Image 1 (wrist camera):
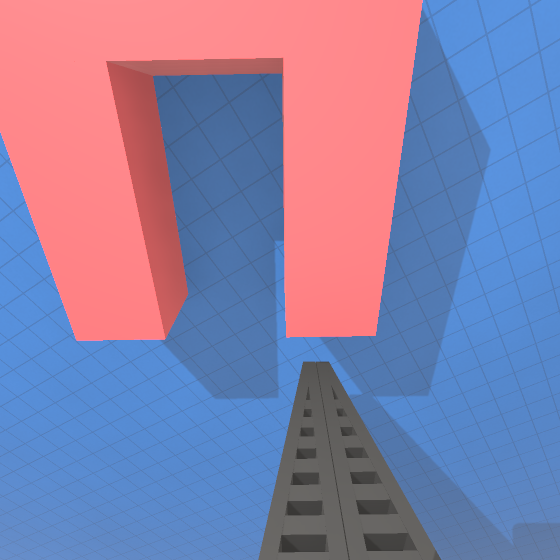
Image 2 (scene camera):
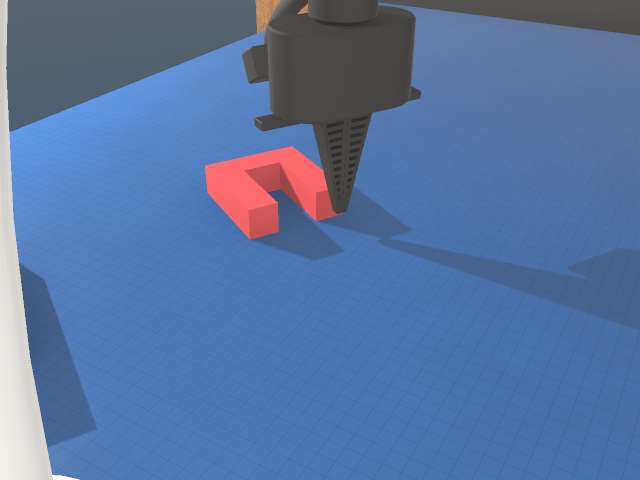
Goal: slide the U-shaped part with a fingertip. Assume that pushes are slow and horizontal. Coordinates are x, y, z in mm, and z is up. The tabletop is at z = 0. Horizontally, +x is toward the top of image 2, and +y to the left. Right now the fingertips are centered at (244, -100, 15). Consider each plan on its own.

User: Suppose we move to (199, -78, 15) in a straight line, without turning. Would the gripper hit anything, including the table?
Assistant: No

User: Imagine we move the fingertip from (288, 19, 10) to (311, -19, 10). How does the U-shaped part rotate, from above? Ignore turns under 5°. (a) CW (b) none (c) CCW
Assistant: a

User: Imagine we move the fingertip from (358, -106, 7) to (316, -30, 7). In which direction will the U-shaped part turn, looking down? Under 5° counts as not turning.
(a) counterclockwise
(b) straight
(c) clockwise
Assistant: a
